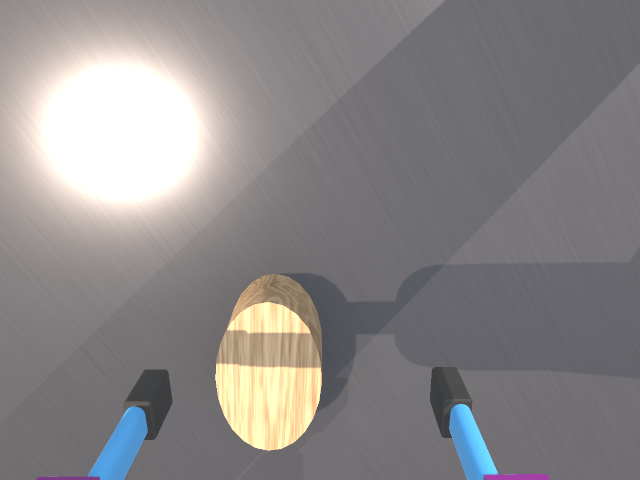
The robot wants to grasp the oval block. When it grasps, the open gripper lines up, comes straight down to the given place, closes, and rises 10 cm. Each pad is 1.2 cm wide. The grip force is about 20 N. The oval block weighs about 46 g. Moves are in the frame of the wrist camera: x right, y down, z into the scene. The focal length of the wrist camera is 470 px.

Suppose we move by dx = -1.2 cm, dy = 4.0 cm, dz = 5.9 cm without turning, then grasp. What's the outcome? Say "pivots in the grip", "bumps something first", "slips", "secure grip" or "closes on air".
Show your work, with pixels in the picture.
Open fingertips: [185, 430] and [377, 429]
Their height above the table: 1.4 cm
Way in: clear.
The fingers overlap it by 1.5 cm from their tips.
They meet a corner or a slope.
That's too steep for friction to hold.
Answer: slips

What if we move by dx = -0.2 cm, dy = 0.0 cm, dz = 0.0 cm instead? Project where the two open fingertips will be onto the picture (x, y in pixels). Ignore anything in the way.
[165, 386] and [424, 384]

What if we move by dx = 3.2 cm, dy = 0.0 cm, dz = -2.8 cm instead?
[246, 415] and [558, 413]
